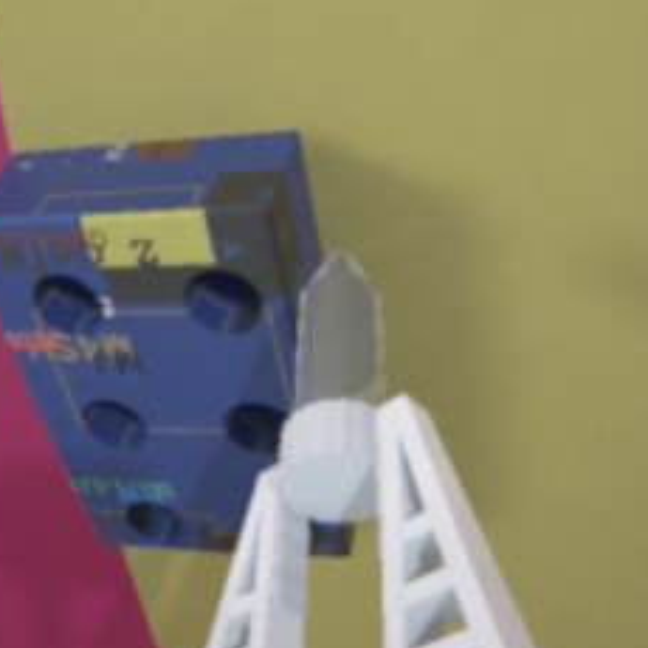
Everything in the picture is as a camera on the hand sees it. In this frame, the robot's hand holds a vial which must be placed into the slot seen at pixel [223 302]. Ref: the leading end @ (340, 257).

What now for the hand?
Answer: Swing the vial's tail end 8.5° left, pivoting on its leading end. Shift the vial 19.5 mm left and 24.4 mm to the far side. Then guide it straight in.
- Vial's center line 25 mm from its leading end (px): (340, 347)
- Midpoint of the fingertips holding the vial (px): (340, 445)
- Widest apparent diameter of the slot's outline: 82 px
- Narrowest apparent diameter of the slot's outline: 62 px
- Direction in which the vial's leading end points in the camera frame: [0.00, -0.52, 0.85]
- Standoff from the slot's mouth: 5.2 mm
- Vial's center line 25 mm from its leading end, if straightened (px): (320, 339)
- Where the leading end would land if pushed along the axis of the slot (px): (343, 242)
